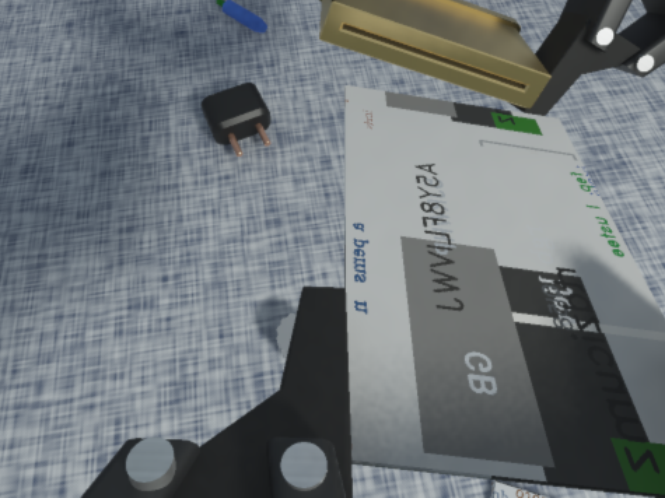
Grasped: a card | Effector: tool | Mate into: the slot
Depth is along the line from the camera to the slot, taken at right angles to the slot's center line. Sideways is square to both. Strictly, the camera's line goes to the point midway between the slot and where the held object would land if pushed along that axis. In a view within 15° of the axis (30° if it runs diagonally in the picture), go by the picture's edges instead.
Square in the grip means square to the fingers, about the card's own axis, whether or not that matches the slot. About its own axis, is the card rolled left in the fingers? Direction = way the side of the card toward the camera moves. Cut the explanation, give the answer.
no
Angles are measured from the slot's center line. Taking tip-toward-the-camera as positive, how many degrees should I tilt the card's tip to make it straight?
-4 degrees
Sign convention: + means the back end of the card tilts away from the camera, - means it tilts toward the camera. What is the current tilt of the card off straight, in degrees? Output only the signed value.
+4
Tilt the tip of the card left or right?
Left
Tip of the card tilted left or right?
Right
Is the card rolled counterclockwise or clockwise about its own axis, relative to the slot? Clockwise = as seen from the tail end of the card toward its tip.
counterclockwise
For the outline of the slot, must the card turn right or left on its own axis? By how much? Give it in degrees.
right, 9 degrees
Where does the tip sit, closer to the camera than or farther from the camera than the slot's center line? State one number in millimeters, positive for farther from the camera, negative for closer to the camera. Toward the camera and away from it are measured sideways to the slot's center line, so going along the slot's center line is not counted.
3
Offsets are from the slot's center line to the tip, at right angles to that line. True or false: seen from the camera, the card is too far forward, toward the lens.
False
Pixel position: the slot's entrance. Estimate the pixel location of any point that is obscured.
(436, 58)
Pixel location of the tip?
(452, 103)
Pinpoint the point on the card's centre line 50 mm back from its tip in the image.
(496, 260)
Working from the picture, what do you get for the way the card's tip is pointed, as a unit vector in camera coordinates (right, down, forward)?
[0.04, -0.64, 0.77]
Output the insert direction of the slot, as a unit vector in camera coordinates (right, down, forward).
[0.03, -0.57, 0.82]
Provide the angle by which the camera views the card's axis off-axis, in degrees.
35 degrees
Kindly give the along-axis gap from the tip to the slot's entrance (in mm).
19 mm
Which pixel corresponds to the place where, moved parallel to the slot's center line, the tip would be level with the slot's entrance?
(440, 68)
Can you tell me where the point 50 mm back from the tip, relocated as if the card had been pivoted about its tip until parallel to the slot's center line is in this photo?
(504, 244)
